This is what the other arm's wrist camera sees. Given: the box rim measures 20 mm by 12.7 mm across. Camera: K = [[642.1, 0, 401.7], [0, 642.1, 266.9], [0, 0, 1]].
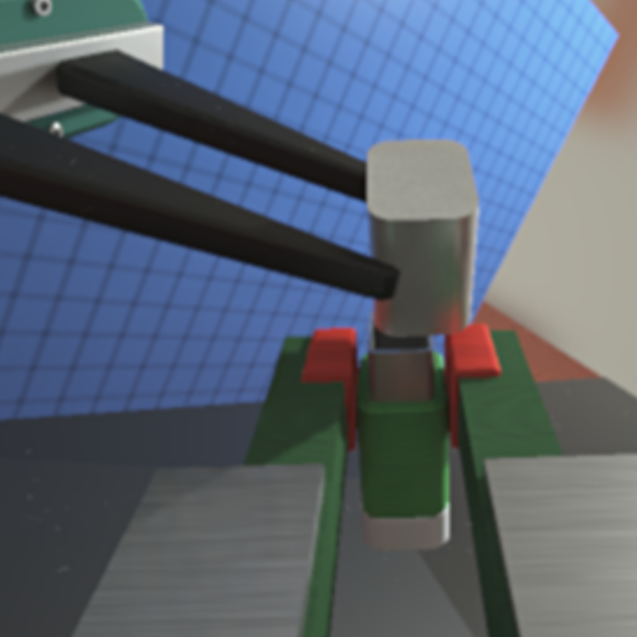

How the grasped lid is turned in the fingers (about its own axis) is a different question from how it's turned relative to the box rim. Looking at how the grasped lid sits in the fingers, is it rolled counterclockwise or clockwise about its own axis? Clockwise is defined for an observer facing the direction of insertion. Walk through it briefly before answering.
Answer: Across its leading end, its midline runs from (373, 292) to (465, 289)
Square in the fingers, that would run from (377, 279) to (463, 302)
So it's rolled about 24° counterclockwise
Answer: counterclockwise
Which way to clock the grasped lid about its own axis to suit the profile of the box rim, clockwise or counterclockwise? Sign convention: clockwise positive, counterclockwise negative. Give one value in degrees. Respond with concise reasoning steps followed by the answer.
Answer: Across its leading end, its midline runs from (373, 292) to (465, 289)
Matched to the box rim, that would run from (373, 291) to (465, 289)
So it's rolled about 1° counterclockwise
Answer: 1
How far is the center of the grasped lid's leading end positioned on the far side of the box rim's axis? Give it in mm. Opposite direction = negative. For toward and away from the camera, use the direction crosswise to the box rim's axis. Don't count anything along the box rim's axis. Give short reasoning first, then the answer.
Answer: Leading end at (419, 290), box rim at (400, 329)
Gap along the axis ≈ 6.7 mm
Pushed straight on, it lands at (420, 320)
Its miss has a component of 8.5 px to the far side
Scale that way ≈ 2.1 px/mm
Offset = 8.5 / 2.1 = 4.0 mm
Answer: 4.0
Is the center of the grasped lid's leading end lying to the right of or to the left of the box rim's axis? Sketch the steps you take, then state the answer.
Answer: Leading end at (419, 290), box rim at (400, 329)
Gap along the axis ≈ 6.7 mm
Pushed straight on, it lands at (420, 320)
Its miss has a component of 20.1 px right
Scale that way ≈ 4.87 px/mm
Offset = 20.1 / 4.87 = 4.1 mm
Answer: right
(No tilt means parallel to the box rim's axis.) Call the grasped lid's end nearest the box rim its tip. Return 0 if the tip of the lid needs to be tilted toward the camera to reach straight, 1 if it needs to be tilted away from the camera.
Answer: 0
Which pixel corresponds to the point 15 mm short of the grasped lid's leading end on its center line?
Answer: (419, 232)
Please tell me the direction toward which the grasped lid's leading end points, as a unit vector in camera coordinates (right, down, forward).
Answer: [0.01, 0.76, 0.64]
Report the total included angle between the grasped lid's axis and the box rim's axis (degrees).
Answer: 20
